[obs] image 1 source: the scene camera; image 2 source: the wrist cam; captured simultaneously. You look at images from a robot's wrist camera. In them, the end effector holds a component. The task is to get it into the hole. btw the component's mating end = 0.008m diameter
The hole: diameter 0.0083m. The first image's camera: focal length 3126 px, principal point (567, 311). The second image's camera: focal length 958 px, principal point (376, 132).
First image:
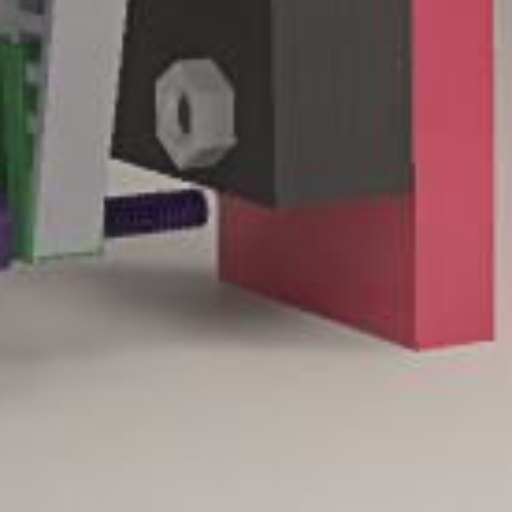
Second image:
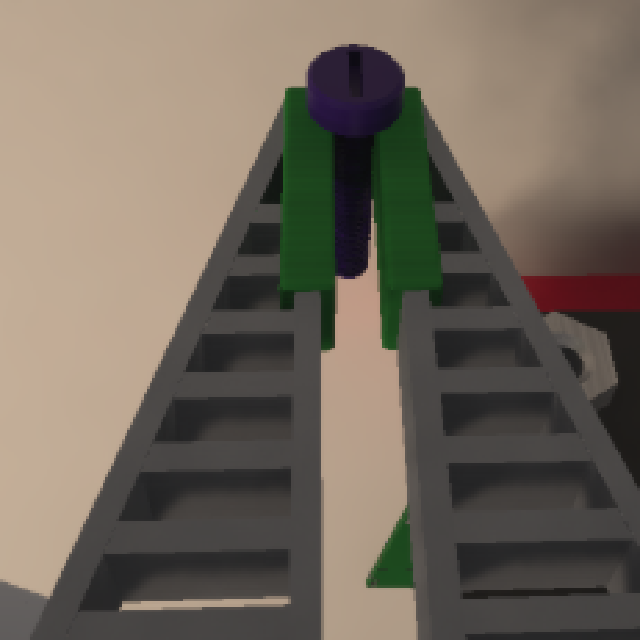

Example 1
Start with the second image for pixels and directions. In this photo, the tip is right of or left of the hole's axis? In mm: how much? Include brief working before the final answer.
Tip at (348, 262), hole at (563, 358)
Gap along the axis ≈ 17.2 mm
Pushed straight in, it lands at (346, 315)
Its miss has a component of 222.1 px left
Scale that way ≈ 5.08 px/mm
Offset = 222.1 / 5.08 = 43.7 mm
Answer: Left, 43.7 mm
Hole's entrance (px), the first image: (178, 115)
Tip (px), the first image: (200, 207)
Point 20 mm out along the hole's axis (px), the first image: (88, 123)
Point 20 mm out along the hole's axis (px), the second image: (584, 298)
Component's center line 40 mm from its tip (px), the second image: (354, 108)
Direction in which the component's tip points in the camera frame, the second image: [-0.04, 0.71, 0.70]
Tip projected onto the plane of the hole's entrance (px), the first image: (279, 198)
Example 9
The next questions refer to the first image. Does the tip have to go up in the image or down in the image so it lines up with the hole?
Up
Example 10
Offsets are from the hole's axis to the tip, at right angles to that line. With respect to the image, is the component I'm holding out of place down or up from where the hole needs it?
down
